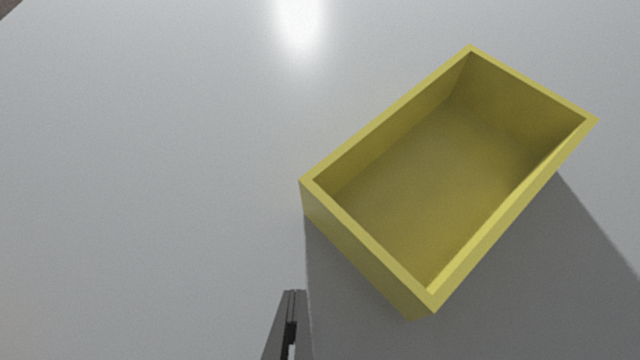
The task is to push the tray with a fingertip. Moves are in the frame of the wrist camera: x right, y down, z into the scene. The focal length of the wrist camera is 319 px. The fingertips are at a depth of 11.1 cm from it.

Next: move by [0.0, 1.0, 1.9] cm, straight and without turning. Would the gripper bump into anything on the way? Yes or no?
No
